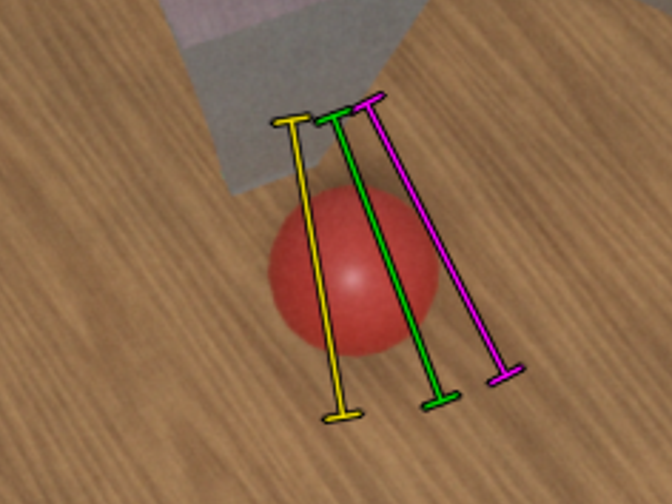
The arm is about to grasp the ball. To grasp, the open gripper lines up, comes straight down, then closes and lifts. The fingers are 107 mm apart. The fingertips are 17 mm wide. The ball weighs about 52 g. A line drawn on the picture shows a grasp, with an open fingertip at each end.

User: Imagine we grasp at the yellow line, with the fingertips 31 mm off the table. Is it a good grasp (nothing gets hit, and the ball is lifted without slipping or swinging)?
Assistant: Yes
